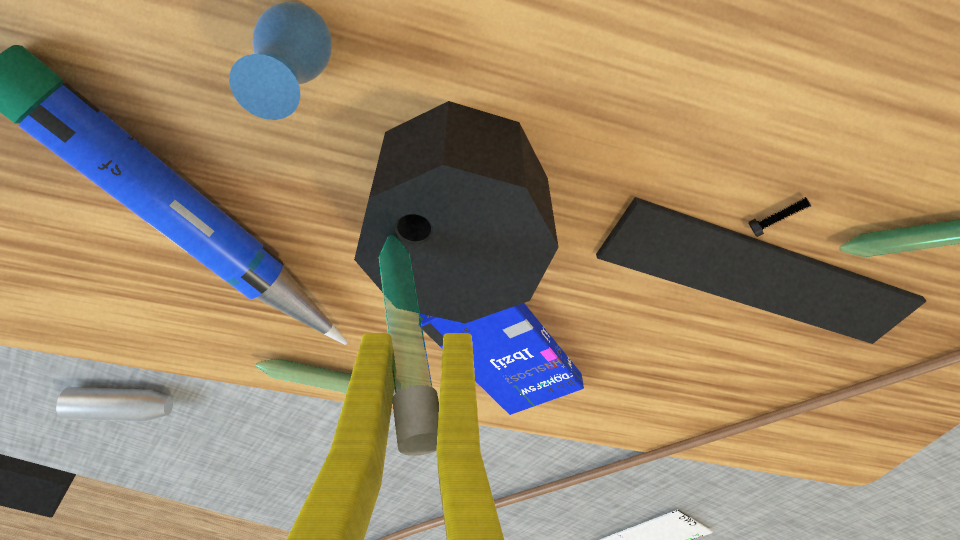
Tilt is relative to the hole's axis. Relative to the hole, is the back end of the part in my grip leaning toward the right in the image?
Yes

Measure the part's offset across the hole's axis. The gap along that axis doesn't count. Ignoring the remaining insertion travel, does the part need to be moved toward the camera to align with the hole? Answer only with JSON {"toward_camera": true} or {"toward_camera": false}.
{"toward_camera": true}

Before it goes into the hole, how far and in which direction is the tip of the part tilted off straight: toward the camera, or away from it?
4° toward the camera

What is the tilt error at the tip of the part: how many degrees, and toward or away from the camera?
4° toward the camera

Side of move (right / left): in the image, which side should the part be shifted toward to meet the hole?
Right

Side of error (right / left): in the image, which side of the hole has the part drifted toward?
Left
